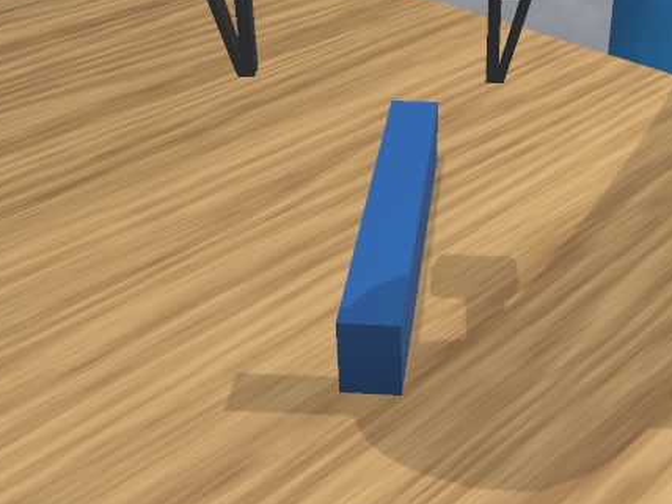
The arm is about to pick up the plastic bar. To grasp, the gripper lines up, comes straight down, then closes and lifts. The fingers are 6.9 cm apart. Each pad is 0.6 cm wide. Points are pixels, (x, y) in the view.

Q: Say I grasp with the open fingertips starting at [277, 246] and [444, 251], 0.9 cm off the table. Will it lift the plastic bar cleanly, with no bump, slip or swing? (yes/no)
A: yes
